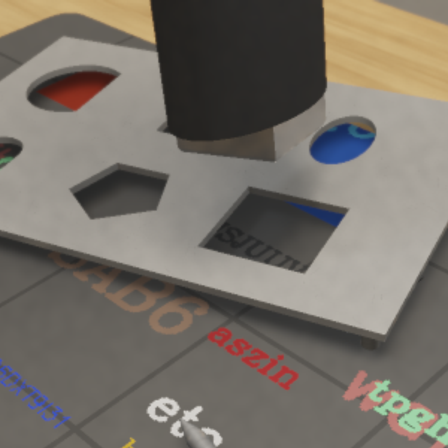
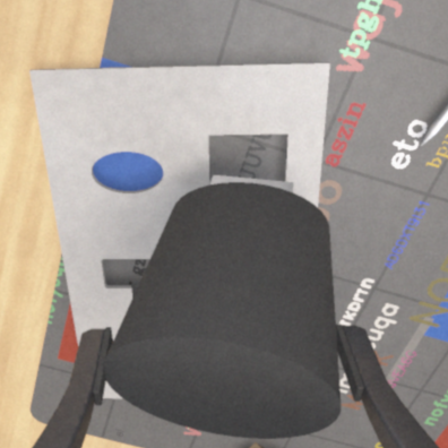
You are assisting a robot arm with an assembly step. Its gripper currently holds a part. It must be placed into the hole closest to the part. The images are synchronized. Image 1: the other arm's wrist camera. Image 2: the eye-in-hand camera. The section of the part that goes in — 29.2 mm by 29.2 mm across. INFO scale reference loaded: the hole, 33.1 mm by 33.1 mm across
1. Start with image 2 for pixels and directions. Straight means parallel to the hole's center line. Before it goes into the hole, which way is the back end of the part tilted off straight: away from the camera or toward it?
The back end is tilted 6° away from the camera.
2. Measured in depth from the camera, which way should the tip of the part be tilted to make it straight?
Away from the camera
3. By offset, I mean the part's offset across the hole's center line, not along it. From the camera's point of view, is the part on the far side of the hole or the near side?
The far side
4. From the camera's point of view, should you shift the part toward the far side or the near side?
The near side
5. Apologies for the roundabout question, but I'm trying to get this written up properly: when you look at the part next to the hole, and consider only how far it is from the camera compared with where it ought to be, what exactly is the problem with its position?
It's too far from the camera
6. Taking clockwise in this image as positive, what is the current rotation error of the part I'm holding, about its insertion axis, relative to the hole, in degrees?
+2°
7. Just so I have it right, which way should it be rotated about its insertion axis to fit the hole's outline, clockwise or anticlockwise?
Anticlockwise
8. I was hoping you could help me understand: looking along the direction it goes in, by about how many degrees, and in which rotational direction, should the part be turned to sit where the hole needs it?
2° counterclockwise
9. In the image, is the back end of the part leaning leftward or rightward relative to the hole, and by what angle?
Leftward, 9°
